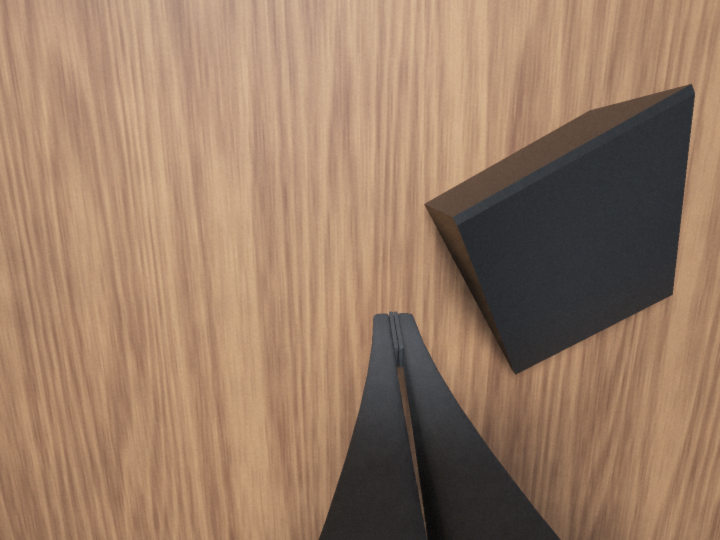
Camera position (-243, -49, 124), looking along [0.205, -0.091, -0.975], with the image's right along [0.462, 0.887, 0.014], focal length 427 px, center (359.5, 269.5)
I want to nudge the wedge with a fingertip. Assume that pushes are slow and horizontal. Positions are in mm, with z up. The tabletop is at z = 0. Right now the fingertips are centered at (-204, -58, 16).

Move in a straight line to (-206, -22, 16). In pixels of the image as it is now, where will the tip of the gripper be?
(513, 254)

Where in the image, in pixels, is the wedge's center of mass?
(556, 230)

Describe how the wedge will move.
It slides along with almost no turn.
